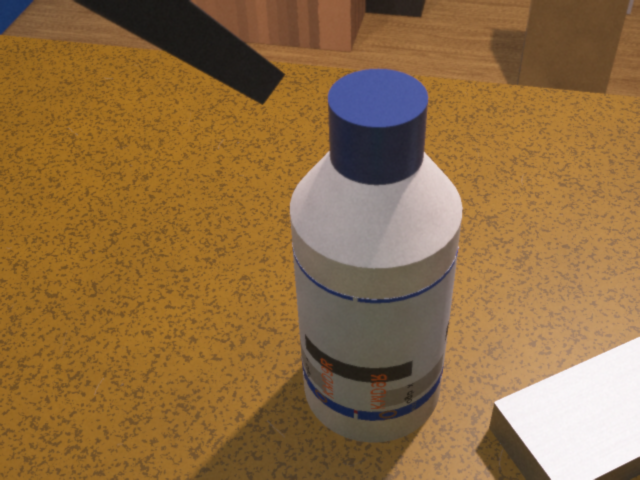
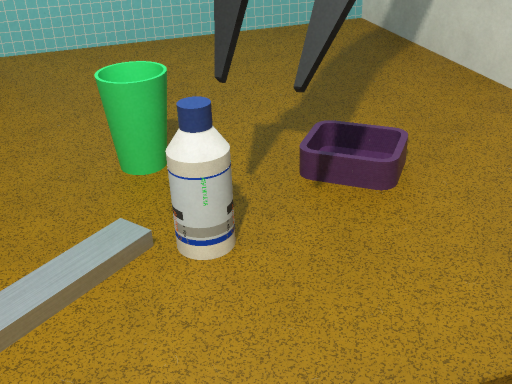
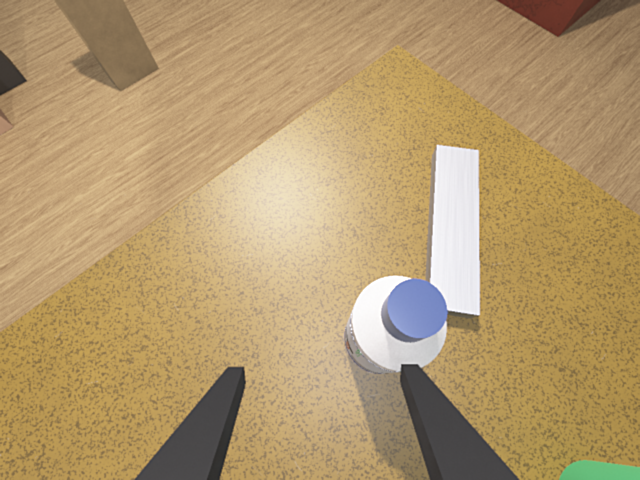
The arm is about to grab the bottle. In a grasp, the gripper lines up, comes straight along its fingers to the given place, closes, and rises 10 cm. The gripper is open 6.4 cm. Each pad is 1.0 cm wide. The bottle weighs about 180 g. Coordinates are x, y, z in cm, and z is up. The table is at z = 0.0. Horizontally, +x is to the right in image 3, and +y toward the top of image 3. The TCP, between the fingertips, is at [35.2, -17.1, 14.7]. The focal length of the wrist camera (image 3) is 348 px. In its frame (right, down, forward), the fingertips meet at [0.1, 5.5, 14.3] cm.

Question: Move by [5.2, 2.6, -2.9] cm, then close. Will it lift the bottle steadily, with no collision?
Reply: Yes
